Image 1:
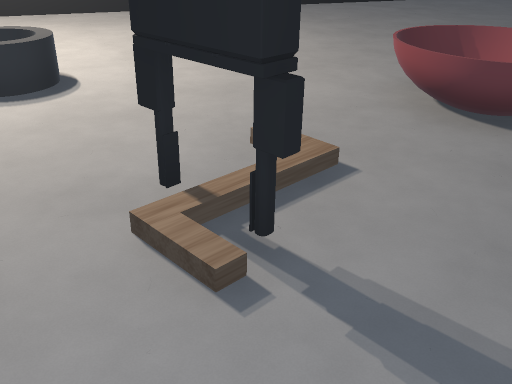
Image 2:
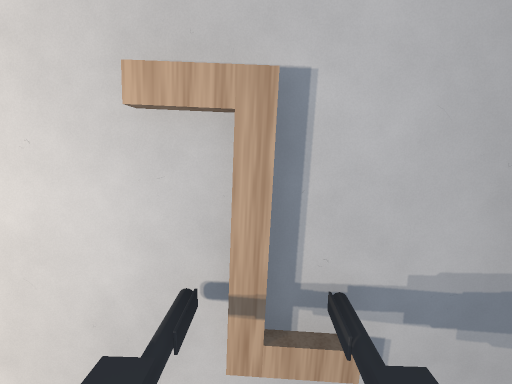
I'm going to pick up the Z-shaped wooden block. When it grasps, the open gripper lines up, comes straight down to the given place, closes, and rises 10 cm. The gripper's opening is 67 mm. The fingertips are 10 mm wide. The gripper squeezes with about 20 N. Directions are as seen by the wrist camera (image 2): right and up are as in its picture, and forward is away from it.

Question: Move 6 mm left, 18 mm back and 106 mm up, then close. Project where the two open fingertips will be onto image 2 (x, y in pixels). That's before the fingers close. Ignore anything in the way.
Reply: (176, 79) and (325, 79)

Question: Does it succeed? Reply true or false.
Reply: false

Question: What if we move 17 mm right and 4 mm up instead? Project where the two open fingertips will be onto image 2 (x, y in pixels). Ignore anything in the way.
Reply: (231, 290) and (361, 293)

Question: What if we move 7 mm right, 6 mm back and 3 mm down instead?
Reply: (208, 308) and (345, 312)

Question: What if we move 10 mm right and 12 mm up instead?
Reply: (217, 273) and (347, 276)
